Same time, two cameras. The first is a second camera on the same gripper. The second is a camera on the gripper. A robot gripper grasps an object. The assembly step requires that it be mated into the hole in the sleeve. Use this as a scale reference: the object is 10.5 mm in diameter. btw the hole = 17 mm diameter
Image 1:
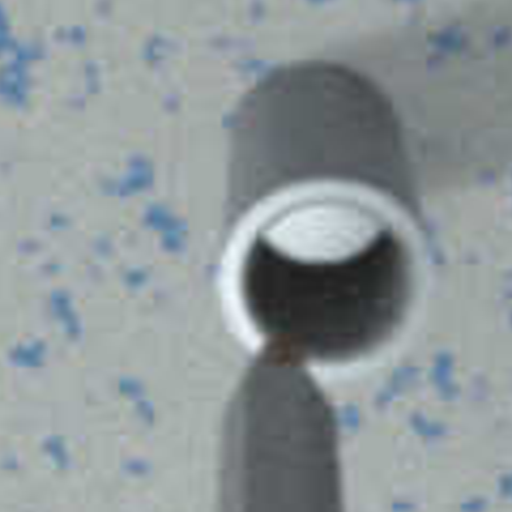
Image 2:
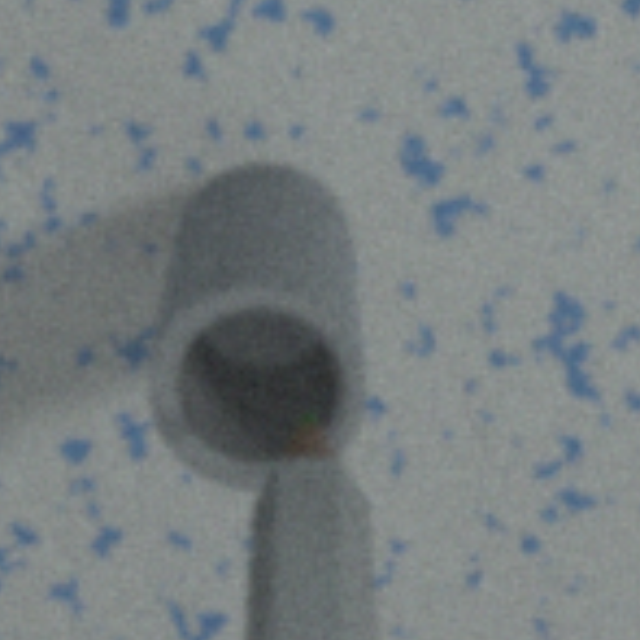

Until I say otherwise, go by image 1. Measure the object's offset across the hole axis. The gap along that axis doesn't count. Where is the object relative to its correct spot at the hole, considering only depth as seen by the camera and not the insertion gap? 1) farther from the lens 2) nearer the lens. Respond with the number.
1
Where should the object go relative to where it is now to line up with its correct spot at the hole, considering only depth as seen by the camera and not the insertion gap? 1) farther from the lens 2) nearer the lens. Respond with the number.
2
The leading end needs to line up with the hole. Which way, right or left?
right
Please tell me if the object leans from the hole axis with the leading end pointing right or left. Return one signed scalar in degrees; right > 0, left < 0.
0.0
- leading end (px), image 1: [277, 327]
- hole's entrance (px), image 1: [328, 282]
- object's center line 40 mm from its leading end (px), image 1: [279, 486]
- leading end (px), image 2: [309, 418]
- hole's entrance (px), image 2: [256, 391]
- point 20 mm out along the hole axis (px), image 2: [253, 458]
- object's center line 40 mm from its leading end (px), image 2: [311, 579]
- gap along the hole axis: 11.4 mm
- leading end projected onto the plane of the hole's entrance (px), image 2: [308, 382]
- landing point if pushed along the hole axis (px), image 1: [277, 291]
